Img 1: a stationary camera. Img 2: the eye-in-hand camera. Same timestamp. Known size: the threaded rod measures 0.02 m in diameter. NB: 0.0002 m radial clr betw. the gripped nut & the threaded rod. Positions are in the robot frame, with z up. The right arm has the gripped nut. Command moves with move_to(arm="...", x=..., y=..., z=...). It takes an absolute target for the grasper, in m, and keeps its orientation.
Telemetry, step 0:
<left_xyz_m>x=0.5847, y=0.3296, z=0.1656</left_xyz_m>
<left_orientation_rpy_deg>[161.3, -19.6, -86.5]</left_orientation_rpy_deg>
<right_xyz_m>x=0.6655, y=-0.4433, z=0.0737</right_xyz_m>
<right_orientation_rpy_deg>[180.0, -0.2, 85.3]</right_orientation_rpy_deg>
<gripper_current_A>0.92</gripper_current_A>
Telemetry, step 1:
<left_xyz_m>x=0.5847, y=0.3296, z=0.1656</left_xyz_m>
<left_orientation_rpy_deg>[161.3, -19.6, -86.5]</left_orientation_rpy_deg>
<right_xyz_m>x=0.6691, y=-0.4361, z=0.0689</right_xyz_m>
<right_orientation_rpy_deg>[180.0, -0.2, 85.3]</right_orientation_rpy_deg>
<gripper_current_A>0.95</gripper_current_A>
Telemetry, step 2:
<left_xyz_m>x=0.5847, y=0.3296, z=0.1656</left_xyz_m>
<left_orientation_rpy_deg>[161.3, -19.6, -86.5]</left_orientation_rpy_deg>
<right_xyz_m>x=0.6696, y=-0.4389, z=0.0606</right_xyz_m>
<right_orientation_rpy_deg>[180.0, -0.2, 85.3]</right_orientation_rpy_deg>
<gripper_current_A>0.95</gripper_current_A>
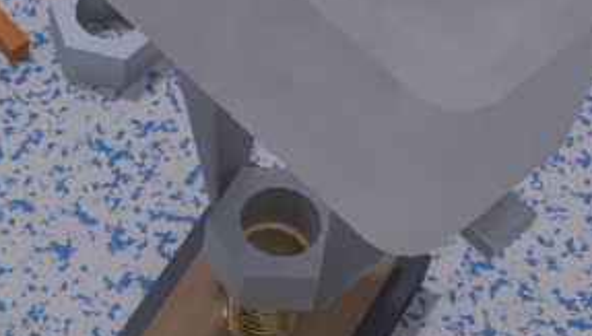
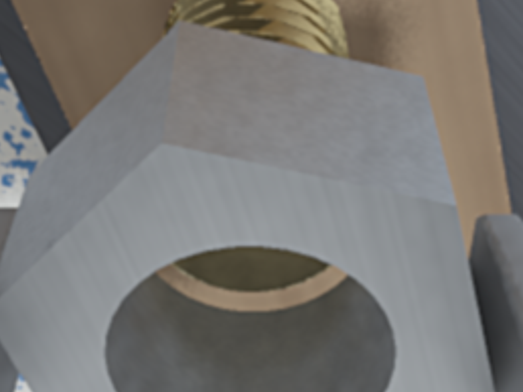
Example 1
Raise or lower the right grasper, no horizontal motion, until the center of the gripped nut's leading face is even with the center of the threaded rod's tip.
move_to(arm="right", x=0.6696, y=-0.4389, z=0.0593)
